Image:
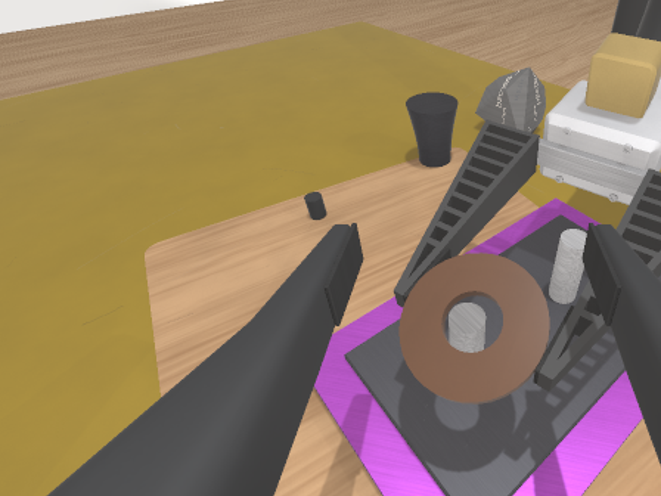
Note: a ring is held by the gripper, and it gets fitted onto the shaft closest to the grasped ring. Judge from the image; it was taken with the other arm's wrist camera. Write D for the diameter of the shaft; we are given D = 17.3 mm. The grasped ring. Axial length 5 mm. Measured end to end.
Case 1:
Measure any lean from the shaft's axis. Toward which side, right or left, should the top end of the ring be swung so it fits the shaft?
right
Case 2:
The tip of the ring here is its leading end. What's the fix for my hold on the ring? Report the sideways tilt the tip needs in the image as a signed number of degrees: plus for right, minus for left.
-11°
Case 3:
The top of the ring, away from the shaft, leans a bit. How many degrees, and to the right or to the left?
11° to the left
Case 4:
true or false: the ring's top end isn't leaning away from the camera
true
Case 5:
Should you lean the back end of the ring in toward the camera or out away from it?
away
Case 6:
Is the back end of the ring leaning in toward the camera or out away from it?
toward
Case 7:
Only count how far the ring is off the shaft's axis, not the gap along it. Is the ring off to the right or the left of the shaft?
It's off to the right.
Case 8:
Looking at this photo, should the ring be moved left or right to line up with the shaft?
It should be moved left.
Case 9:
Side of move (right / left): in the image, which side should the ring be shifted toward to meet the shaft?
Left
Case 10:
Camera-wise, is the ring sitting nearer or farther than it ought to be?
nearer
